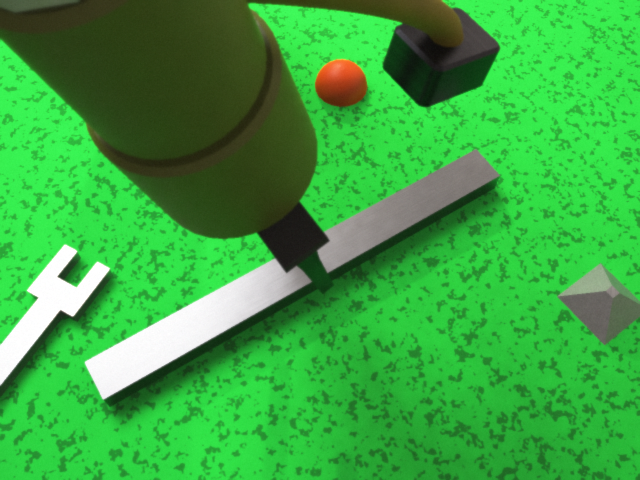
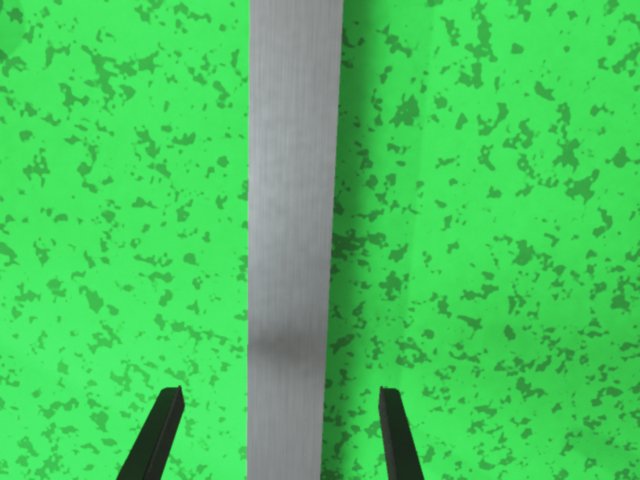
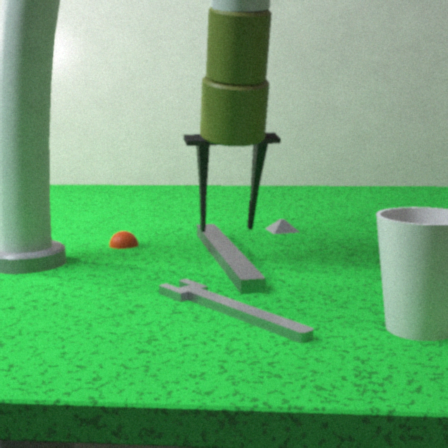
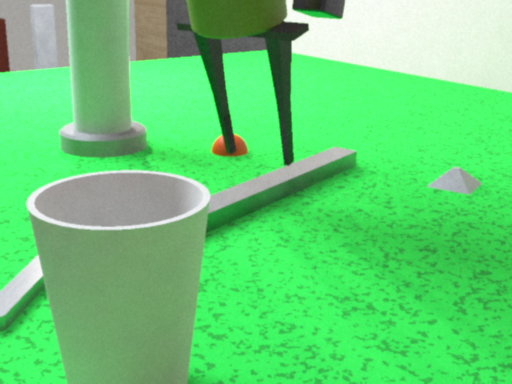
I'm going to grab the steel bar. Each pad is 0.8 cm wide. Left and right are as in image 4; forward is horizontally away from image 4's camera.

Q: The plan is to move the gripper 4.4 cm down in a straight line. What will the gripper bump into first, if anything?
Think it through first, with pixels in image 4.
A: Path of the gripper's tip: (259, 157) to (258, 207)
Height above the table: 3.8 cm to -0.6 cm
After 3.8 cm, a finger hits the table at (282, 209).
Answer: The table
